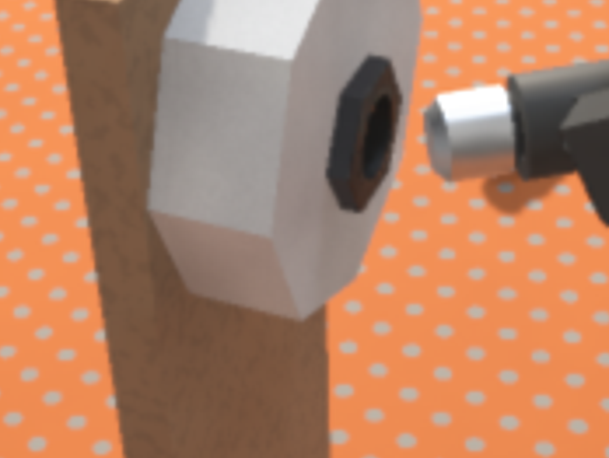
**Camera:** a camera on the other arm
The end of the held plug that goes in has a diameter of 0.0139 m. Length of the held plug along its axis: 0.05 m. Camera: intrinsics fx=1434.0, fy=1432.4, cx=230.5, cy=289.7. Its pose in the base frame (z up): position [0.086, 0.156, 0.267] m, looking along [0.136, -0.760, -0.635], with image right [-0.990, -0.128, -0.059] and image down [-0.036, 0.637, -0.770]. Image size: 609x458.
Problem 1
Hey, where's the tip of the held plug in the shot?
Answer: (429, 141)

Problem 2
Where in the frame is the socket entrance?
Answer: (377, 137)

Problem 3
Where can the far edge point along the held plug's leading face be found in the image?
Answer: (425, 145)

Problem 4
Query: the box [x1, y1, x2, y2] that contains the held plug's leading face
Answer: [423, 111, 435, 172]

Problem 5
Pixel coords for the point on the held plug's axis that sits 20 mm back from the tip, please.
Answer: (554, 122)

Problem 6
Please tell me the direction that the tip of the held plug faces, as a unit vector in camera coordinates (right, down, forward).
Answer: [-0.99, 0.15, 0.01]

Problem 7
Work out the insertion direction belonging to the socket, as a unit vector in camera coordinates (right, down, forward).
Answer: [-0.91, -0.22, 0.36]

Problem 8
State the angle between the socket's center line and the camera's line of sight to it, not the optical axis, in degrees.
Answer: 73°

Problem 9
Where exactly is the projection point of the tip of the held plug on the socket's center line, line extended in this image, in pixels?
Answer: (429, 147)

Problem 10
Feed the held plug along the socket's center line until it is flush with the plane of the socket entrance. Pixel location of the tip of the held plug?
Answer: (376, 131)

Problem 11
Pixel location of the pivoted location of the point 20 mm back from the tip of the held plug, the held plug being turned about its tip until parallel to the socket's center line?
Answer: (554, 166)

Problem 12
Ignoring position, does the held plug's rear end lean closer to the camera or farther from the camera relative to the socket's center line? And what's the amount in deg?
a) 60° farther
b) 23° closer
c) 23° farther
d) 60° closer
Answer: c

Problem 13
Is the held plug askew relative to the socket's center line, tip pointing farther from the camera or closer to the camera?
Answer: Closer

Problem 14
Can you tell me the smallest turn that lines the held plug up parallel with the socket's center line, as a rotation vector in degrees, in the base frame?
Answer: [-1, -4, -30]

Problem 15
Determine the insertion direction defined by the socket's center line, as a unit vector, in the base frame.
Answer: [0.95, -0.30, 0.00]

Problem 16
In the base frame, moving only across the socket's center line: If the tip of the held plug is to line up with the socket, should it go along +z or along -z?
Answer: -z

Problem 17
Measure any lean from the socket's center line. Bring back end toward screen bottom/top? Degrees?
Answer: Toward screen bottom, 20°

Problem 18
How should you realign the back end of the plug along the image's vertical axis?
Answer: Tilt it down

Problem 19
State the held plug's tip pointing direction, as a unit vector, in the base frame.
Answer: [0.97, 0.21, -0.07]

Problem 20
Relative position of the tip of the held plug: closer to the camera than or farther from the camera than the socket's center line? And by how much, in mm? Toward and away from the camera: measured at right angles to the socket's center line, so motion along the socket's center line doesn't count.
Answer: Closer, 1 mm

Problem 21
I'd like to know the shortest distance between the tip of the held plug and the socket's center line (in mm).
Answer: 1 mm
